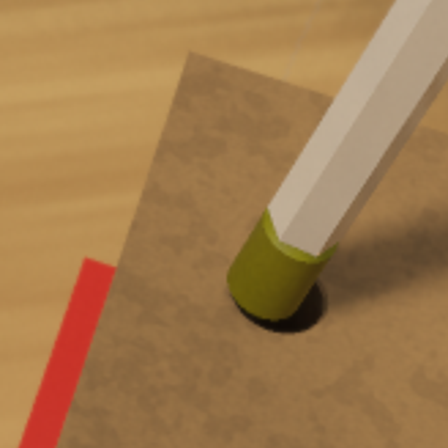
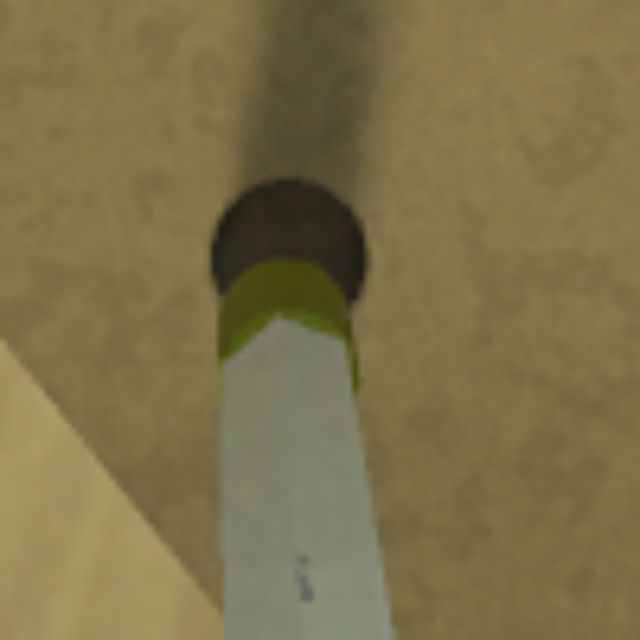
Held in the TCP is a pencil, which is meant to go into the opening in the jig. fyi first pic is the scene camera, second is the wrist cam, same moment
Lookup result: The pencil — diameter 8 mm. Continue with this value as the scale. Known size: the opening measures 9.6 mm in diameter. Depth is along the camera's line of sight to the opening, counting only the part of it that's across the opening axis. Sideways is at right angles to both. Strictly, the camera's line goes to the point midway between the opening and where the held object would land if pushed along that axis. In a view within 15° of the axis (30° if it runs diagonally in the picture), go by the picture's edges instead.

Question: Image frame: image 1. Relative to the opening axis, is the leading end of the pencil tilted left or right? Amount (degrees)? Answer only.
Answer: 8° left
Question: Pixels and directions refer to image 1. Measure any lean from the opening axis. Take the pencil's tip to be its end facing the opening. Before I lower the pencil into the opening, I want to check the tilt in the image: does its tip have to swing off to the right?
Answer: Yes
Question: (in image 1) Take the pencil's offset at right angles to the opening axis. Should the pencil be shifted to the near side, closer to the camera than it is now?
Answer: No
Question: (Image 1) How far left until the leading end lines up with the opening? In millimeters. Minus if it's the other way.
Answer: -1.9
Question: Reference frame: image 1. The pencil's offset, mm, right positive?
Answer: -1.9 mm
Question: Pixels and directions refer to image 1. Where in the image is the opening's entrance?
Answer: (279, 294)
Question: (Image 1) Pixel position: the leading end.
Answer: (260, 292)
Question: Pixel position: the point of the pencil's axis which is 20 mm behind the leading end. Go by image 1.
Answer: (336, 174)
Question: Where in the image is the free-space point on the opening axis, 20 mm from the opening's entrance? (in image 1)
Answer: (328, 166)
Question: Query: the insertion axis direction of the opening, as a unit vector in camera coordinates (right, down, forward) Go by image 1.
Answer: [-0.11, 0.68, 0.73]
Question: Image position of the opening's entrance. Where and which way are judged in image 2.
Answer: (288, 261)
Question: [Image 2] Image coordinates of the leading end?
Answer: (283, 321)
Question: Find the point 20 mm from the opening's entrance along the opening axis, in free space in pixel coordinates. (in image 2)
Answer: (258, 408)
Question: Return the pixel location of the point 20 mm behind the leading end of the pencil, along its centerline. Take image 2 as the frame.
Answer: (293, 444)
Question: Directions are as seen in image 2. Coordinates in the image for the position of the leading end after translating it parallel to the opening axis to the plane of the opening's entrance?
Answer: (285, 310)
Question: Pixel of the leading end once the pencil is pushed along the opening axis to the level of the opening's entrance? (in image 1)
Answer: (256, 303)
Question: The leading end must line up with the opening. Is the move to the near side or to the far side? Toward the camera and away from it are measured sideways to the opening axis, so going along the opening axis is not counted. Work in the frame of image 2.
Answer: near side
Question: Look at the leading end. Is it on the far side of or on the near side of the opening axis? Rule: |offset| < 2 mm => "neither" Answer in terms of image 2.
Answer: far side
